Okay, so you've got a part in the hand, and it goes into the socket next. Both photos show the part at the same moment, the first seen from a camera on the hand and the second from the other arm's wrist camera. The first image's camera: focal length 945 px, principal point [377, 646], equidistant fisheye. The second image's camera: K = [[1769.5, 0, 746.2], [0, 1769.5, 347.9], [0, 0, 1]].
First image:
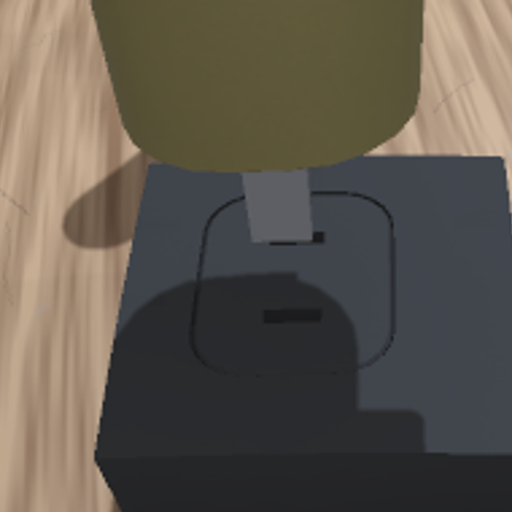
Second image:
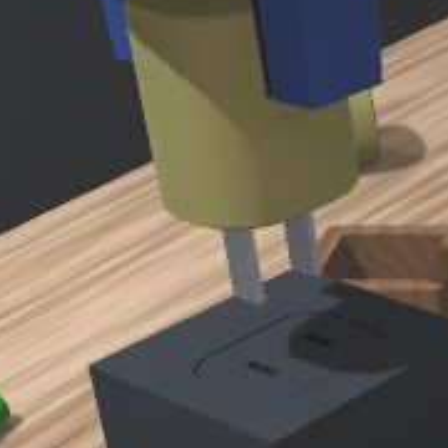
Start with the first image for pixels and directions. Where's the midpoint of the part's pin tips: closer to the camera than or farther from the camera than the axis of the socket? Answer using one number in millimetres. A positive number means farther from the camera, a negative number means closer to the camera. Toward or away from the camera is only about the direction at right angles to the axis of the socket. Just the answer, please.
+0.1
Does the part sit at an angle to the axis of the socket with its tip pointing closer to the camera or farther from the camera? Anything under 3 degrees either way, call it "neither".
neither
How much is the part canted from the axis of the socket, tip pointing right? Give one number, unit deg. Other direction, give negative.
0
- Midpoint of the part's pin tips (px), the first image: [286, 198]
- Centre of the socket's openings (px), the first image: [294, 275]
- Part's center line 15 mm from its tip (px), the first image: [275, 93]
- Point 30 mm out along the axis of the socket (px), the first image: [273, 79]
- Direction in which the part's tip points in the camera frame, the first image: [0.00, 0.32, 0.95]
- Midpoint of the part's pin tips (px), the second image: [278, 286]
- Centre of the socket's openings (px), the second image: [290, 353]
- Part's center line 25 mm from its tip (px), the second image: [255, 150]
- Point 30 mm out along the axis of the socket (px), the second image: [264, 196]
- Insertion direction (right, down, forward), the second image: [0.03, 0.88, 0.47]
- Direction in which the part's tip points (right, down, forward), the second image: [0.03, 0.88, 0.47]
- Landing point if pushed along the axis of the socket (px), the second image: [290, 354]
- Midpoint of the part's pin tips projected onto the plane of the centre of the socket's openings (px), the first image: [294, 275]
